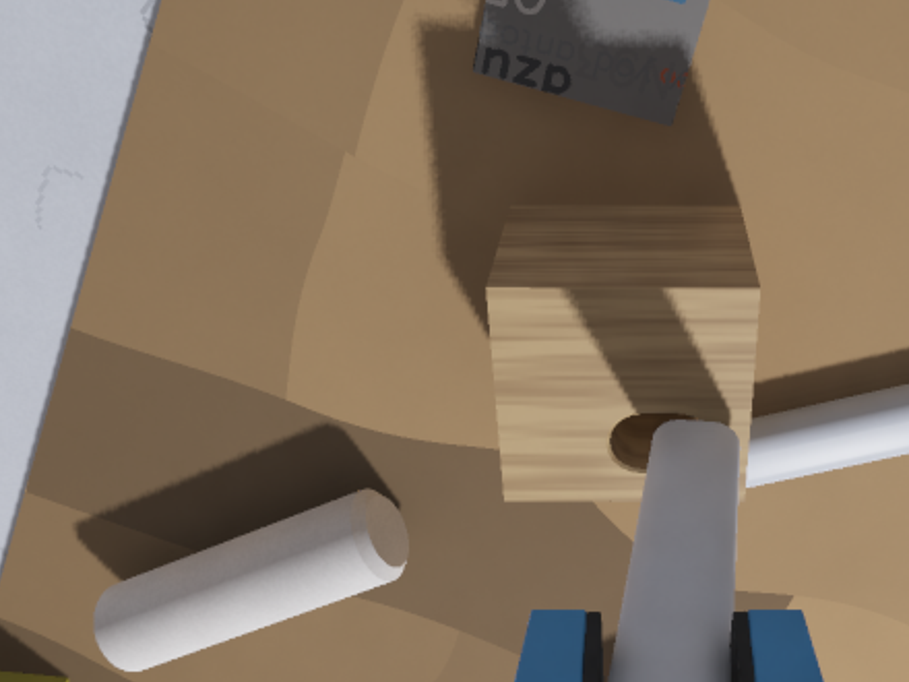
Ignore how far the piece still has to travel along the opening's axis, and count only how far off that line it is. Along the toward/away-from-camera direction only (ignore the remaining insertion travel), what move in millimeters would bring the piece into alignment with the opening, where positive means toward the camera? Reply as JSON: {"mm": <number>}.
{"mm": -1.1}

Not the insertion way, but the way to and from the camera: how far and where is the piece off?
1.1 mm too close to the camera

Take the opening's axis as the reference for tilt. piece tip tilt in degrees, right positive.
6

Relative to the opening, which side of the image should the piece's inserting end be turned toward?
Left

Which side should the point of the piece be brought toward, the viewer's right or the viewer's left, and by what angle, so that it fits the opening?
The viewer's left, 6°

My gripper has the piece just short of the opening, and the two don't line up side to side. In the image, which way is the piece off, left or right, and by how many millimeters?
Right, 5.6 mm

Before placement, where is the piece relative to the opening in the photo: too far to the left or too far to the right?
It's too far to the right.

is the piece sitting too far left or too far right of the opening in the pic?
too far right

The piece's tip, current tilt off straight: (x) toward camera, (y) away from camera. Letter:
y

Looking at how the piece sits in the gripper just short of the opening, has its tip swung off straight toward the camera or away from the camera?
Its tip has swung 3° away from the camera.
